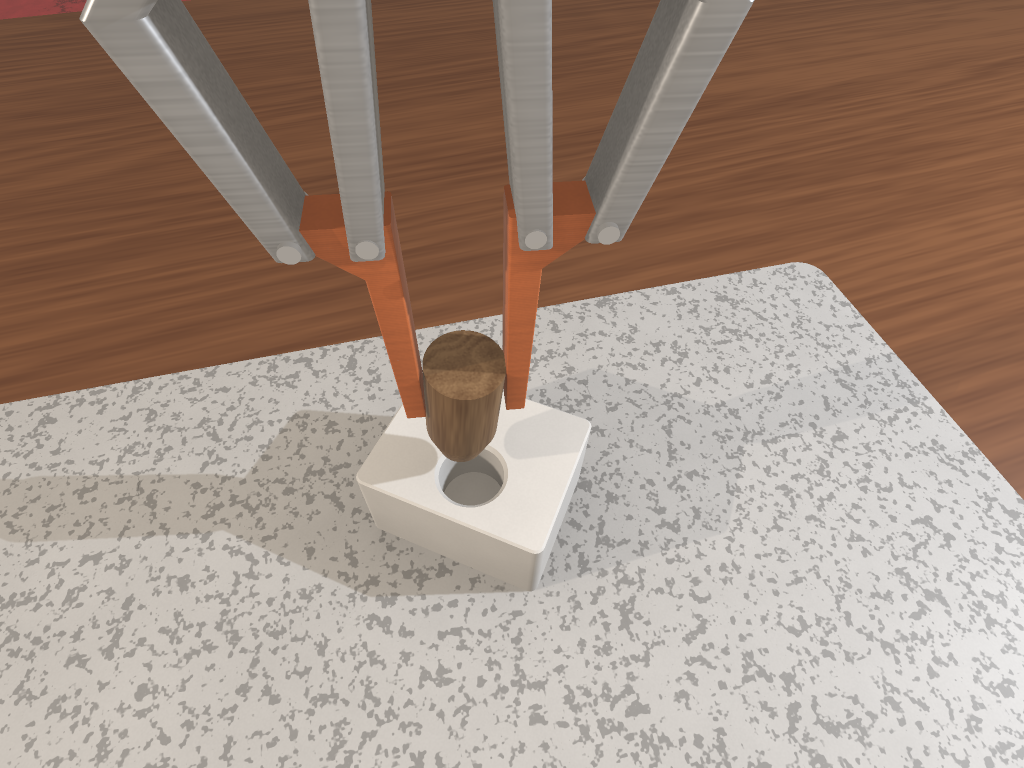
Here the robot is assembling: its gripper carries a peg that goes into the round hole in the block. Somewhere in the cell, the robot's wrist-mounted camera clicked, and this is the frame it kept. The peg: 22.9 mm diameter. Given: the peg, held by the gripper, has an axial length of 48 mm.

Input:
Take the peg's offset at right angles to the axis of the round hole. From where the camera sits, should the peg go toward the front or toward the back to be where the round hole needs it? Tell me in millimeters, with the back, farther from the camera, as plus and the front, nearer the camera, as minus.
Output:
-6.7 mm

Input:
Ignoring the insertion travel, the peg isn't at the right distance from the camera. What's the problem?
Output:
It's too far from the camera.

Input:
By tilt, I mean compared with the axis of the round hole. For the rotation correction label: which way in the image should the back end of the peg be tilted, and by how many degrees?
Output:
Left, 4°

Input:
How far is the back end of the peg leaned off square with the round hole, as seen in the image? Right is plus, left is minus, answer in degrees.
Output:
4°

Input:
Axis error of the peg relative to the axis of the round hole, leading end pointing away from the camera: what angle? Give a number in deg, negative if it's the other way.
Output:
6

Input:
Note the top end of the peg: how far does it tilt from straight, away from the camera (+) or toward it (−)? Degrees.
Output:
-6°

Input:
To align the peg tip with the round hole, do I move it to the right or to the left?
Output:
right

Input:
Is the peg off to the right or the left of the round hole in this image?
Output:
The left

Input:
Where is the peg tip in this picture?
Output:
(460, 441)

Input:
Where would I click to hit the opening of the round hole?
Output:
(471, 473)

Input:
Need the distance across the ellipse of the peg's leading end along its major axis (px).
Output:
45 px

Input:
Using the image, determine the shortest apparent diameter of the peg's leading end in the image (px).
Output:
40 px

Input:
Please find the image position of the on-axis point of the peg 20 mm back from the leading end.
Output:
(462, 413)

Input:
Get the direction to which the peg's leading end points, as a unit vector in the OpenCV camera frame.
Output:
[-0.09, 0.52, 0.85]

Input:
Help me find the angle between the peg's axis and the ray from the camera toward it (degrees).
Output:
26°

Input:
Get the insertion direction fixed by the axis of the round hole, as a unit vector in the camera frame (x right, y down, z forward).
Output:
[-0.02, 0.60, 0.80]

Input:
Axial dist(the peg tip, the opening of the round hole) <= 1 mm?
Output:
no

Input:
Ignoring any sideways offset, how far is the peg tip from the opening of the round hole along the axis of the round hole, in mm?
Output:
10.9 mm

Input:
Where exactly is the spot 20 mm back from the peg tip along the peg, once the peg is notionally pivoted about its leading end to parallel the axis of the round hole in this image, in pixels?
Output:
(457, 408)

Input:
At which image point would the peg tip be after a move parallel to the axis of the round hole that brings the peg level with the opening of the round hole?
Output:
(462, 457)
